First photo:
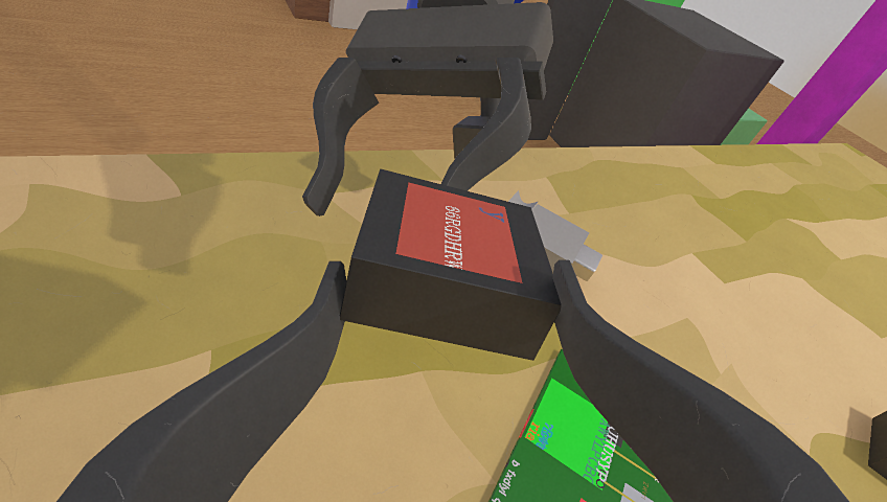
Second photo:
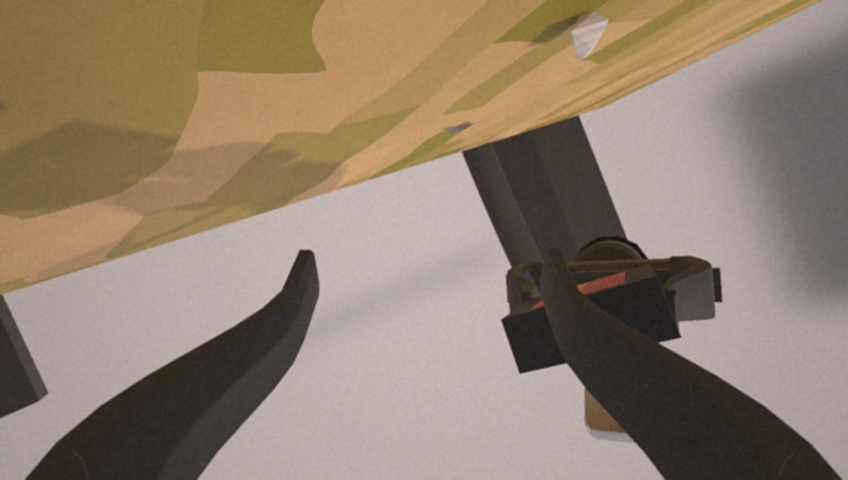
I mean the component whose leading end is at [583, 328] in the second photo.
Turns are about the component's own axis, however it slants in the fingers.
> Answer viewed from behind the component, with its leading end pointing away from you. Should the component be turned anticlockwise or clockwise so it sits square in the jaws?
anticlockwise
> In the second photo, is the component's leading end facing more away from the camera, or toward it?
toward
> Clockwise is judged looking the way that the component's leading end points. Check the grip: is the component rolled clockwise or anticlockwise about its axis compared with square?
clockwise
